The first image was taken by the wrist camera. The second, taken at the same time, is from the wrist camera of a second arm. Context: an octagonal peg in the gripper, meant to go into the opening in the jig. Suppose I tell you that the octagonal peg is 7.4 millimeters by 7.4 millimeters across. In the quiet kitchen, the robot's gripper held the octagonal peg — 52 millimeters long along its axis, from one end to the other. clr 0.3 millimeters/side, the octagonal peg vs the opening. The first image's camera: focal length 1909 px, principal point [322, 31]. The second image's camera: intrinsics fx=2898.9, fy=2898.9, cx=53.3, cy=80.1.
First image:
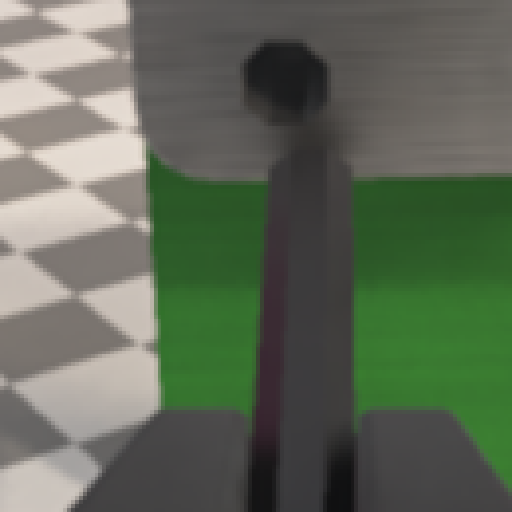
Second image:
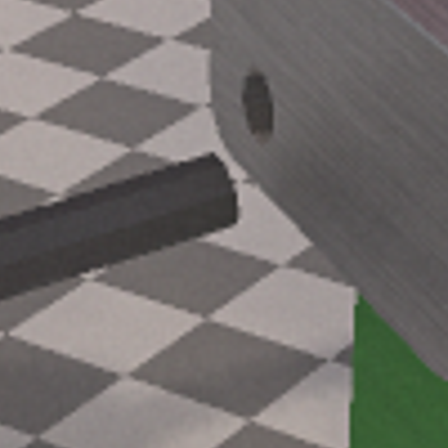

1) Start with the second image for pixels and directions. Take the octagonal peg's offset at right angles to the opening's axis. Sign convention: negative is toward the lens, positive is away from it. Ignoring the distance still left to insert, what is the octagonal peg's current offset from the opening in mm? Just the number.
1.6

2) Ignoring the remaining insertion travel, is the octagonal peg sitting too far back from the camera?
Yes.

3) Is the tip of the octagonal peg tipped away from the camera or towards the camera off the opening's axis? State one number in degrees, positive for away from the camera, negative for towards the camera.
-4

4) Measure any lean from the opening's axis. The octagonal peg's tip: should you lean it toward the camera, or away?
away

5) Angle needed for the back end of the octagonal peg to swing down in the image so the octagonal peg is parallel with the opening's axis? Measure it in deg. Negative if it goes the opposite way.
-8

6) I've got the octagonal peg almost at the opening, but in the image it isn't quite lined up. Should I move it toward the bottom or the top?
top

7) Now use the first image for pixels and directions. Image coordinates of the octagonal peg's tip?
[310, 184]

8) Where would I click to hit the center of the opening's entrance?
[284, 84]

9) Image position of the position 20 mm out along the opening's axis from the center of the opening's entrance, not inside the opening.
[274, 166]

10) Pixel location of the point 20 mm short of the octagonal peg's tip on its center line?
[307, 315]

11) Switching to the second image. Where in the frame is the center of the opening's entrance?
[257, 105]

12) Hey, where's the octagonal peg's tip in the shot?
[224, 189]

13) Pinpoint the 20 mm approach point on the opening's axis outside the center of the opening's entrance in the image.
[74, 132]

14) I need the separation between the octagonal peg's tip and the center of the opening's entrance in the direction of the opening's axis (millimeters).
4.5

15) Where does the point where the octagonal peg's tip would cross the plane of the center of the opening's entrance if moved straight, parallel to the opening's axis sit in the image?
[264, 182]

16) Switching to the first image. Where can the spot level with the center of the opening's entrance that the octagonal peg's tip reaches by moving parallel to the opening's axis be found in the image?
[312, 165]

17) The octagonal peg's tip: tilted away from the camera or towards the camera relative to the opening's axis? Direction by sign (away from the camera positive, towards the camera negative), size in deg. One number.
-9

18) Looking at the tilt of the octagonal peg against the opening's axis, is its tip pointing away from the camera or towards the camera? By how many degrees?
9 deg towards

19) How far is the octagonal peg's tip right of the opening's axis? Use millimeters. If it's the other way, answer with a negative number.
3.2

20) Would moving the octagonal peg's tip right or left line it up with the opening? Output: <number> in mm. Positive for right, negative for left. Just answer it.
-3.2
